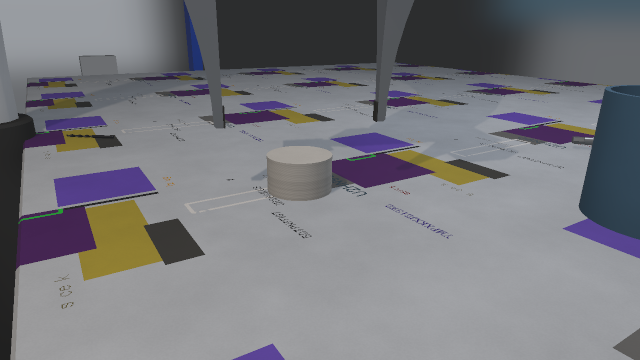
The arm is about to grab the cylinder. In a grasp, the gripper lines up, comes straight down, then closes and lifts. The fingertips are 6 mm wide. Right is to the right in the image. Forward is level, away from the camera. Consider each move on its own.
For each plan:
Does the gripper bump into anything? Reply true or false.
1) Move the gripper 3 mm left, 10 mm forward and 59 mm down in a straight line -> true
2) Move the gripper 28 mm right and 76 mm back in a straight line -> false
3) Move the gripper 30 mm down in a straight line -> false
